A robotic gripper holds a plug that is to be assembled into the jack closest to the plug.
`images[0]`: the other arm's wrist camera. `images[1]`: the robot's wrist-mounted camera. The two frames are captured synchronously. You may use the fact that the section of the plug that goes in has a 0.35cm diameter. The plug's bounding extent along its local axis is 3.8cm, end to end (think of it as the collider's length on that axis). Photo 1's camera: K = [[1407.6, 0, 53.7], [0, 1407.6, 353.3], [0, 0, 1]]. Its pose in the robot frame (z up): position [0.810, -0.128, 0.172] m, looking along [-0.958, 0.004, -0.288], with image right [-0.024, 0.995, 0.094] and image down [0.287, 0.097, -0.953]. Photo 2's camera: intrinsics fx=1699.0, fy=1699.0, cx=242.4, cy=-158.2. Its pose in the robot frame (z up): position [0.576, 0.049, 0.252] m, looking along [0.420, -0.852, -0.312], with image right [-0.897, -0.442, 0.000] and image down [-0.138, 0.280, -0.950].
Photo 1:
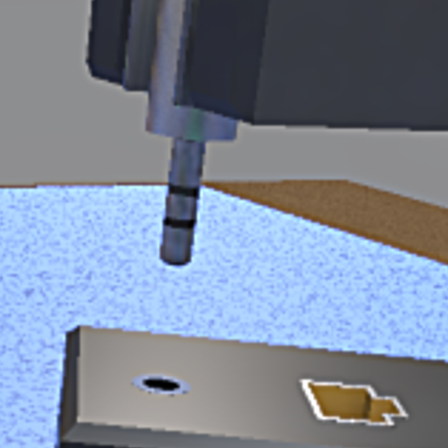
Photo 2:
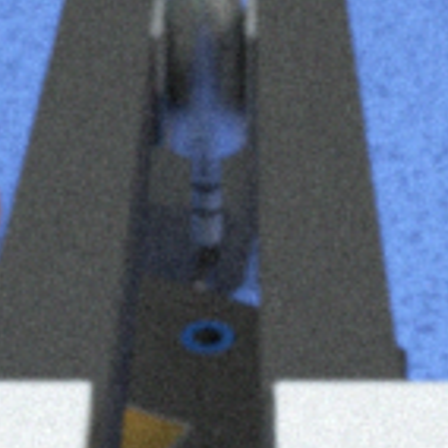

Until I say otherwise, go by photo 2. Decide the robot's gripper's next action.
It's lined up and straight, so slide it straight in.
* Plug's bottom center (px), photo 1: x=174, y=263
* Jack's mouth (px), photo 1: x=161, y=384
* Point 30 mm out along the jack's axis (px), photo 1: x=194, y=112
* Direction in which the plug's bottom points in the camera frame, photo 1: [-0.09, 0.95, 0.29]
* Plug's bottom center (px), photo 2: x=206, y=240
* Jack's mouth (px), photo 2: x=207, y=336
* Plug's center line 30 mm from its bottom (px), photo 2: x=205, y=18
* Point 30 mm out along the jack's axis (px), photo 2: x=206, y=123
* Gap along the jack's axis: 14 mm
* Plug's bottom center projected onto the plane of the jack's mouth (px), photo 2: x=207, y=335
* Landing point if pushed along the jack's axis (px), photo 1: x=159, y=384

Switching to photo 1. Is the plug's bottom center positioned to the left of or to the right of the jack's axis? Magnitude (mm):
0 mm
